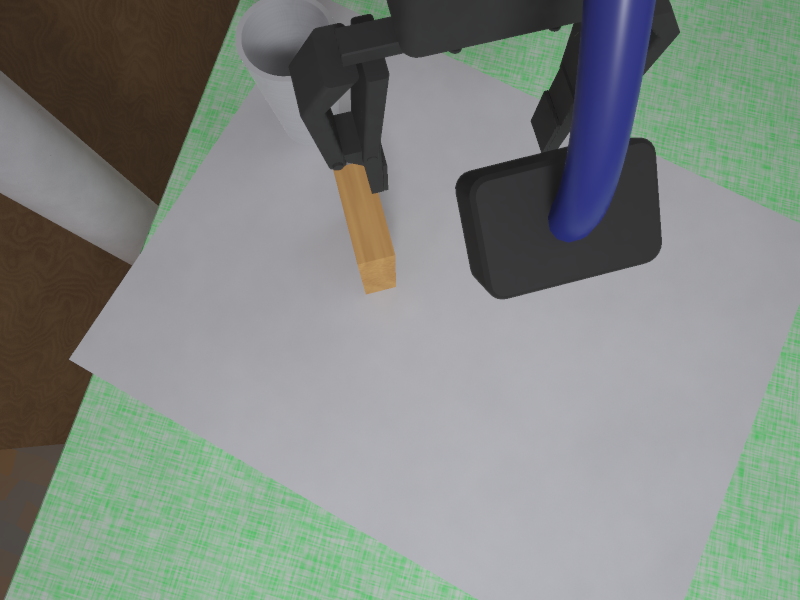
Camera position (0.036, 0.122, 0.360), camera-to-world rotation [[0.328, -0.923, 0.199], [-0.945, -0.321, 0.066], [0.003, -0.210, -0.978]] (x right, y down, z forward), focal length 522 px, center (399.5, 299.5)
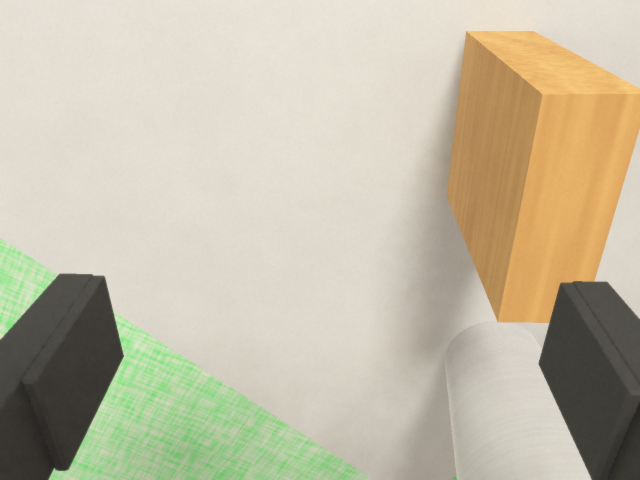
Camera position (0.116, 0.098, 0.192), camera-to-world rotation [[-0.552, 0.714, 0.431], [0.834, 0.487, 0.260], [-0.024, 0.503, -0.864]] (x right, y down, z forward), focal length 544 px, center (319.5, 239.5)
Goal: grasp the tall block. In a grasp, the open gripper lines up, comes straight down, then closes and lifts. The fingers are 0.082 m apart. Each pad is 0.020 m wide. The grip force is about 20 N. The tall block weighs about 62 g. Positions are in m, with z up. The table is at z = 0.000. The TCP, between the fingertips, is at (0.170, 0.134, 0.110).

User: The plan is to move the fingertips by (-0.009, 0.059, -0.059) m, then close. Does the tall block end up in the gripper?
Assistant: Yes

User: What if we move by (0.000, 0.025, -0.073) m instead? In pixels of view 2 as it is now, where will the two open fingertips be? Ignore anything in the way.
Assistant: (269, 209) and (527, 213)

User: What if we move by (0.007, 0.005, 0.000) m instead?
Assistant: (126, 350) and (541, 358)

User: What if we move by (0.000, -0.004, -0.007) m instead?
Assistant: (109, 287) and (522, 293)

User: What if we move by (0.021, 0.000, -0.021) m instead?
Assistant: (112, 319) and (454, 324)

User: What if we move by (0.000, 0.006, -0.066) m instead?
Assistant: (212, 189) and (488, 192)
